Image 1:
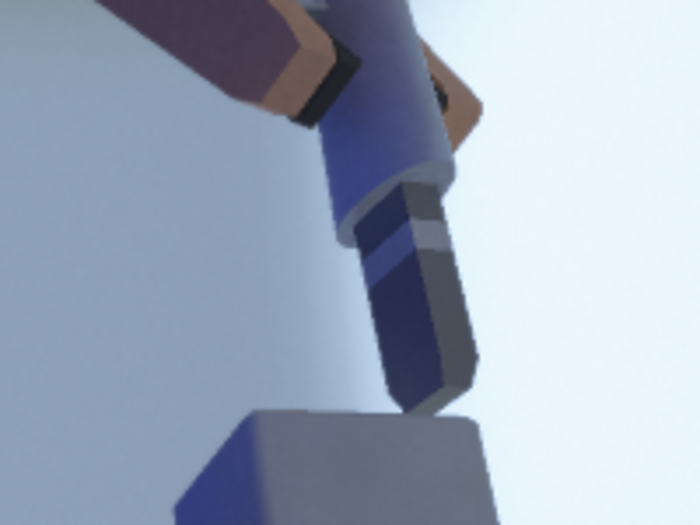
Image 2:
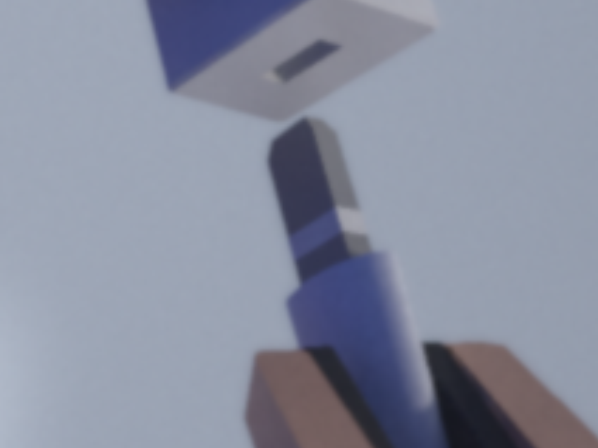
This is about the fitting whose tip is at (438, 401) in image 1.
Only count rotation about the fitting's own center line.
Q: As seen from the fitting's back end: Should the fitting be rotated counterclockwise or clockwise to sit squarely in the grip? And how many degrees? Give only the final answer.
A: counterclockwise, 21.3 degrees

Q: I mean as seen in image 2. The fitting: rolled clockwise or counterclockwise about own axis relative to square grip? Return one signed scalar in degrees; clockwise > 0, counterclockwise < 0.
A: +21.3

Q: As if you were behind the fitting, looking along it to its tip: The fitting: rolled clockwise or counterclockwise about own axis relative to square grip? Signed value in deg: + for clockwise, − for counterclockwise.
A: +21.3

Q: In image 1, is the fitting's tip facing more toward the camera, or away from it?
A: toward

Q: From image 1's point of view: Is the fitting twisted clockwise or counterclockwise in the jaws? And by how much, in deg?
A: counterclockwise, 21.3 degrees
